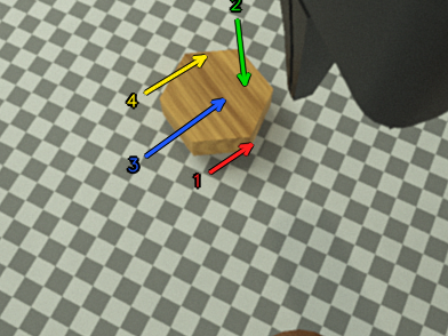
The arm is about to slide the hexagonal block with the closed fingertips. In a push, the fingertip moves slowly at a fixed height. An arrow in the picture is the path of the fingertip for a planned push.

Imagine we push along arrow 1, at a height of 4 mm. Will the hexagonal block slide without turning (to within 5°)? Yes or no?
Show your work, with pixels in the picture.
The push goes from [210, 172] to [250, 145].
In the picture, it goes mostly right.
The center of mass is at [216, 102]. Projected to the push's height, it's at [216, 107].
The push's line passes below the center of mass.
Pushing right, below the center of mass, turns it counterclockwise.
Answer: No
